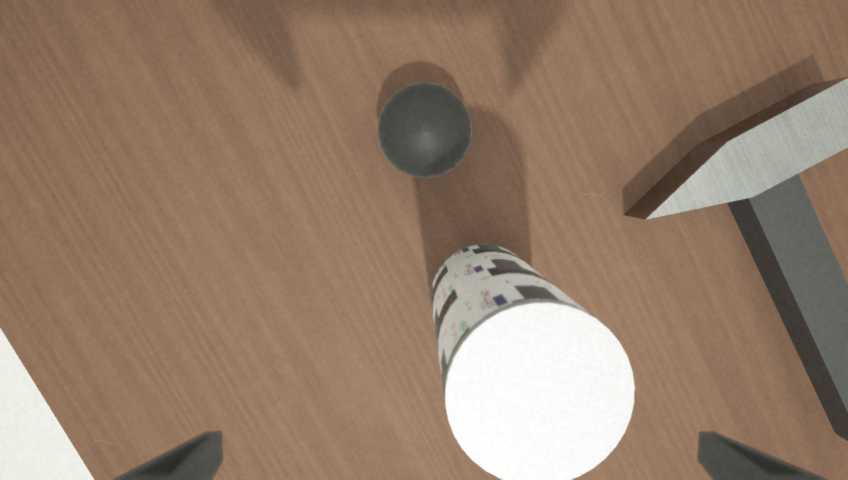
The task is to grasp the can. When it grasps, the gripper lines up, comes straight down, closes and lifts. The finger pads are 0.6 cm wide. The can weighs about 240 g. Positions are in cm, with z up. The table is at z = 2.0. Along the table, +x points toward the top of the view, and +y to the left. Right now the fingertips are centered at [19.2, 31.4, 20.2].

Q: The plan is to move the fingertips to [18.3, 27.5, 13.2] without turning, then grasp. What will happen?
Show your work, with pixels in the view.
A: Open fingertips: [420, 366] and [709, 367]
Their height above the table: 11.2 cm
Way in: clear.
The fingers overlap it by 2.2 cm from their tips.
Width at the pads: 5.4 cm
Once gripped, the pads press on it head-on.
Weight: about 240 g
Center of mass: [502, 330], 0.1 cm horizontally from the middle of where it's gripped
The pads can hold that.
Answer: It's held firmly, and lifts cleanly.

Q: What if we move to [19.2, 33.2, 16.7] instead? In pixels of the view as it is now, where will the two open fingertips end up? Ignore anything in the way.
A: [196, 380] and [560, 381]

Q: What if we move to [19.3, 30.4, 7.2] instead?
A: [348, 293] and [567, 294]

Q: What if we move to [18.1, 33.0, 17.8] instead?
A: [191, 440] and [580, 440]
